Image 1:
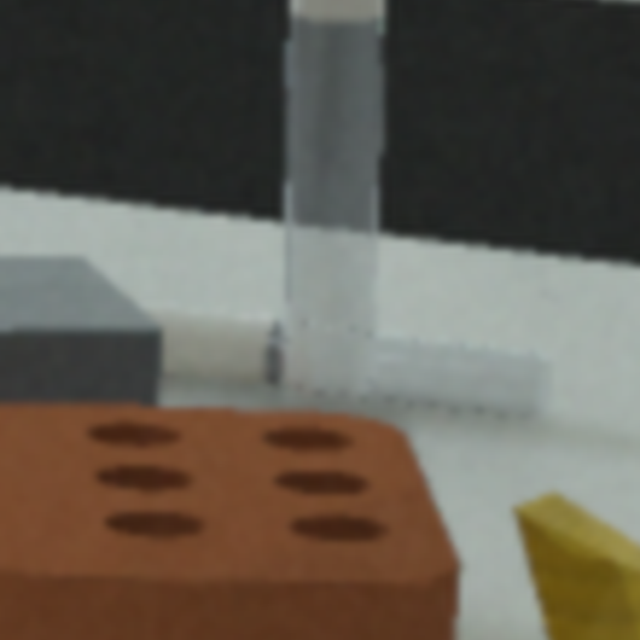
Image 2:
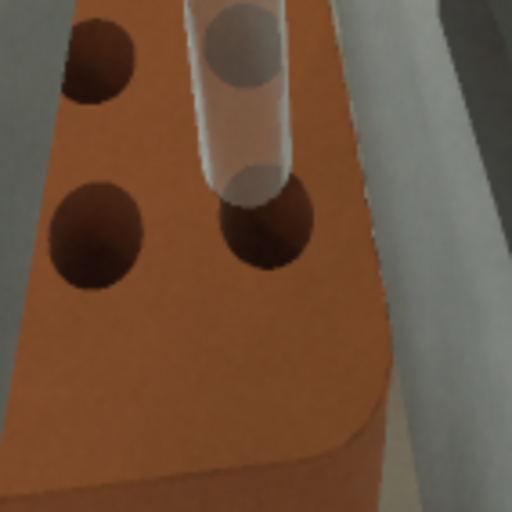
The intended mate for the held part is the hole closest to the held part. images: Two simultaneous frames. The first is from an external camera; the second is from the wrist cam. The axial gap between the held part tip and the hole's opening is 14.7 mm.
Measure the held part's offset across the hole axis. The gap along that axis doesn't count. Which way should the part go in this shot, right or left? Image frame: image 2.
It should go right.
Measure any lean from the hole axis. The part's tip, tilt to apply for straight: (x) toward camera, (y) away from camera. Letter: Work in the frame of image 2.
x
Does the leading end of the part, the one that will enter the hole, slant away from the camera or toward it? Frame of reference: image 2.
away
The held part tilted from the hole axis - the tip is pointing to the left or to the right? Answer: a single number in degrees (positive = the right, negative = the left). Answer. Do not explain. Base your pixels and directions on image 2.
2
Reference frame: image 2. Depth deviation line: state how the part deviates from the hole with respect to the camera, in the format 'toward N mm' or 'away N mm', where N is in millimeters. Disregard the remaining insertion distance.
toward 2.8 mm
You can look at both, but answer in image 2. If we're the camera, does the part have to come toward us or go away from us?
away from us
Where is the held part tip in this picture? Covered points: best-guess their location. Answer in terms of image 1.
(328, 384)
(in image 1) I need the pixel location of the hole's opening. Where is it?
(339, 528)
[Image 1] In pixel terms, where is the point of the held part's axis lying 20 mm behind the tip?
(332, 180)
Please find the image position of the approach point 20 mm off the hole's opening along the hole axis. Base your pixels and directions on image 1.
(352, 325)
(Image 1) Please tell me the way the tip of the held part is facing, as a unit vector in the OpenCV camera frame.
[-0.06, 0.97, 0.24]
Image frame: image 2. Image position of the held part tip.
(246, 160)
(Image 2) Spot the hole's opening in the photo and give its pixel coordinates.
(266, 214)
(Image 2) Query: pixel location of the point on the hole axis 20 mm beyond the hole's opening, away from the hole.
(266, 97)
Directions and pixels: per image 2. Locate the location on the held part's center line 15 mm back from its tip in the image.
(239, 72)
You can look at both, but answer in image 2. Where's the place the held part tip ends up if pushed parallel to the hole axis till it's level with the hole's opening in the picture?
(247, 245)
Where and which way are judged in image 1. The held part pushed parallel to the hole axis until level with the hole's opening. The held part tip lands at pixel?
(319, 534)
